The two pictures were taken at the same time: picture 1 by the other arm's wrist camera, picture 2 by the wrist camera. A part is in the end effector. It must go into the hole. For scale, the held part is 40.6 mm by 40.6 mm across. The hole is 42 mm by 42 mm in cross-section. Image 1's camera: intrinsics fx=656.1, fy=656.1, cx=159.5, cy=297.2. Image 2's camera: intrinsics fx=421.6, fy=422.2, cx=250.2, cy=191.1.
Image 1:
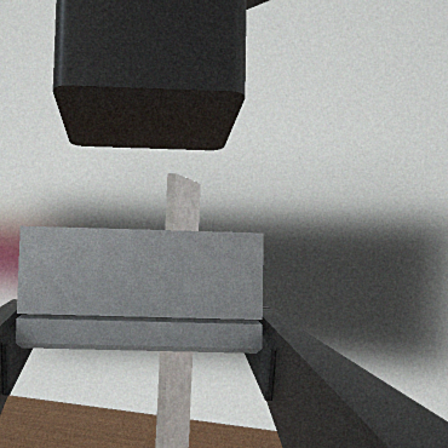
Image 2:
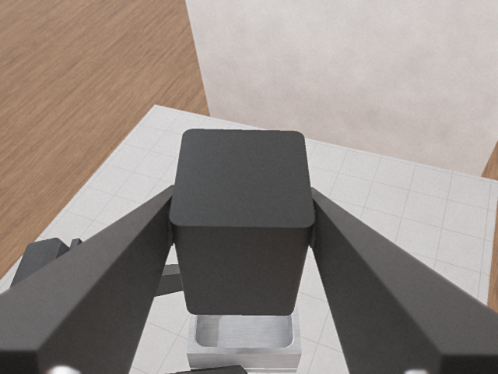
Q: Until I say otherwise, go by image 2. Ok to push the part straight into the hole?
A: Not yet. Shift the part 1.8 mm right and 0.7 mm away from the camera. Then push it straight in.
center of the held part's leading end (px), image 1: (148, 122)
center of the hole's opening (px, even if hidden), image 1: (141, 247)
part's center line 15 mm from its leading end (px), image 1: (149, 60)
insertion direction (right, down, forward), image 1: [-0.02, 1.00, -0.08]
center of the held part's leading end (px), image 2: (241, 267)
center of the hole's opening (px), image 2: (244, 300)
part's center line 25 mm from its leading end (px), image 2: (241, 230)
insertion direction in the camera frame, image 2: [-0.02, 0.66, 0.75]
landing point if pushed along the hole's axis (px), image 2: (240, 301)
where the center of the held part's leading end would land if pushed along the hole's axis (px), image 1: (145, 246)
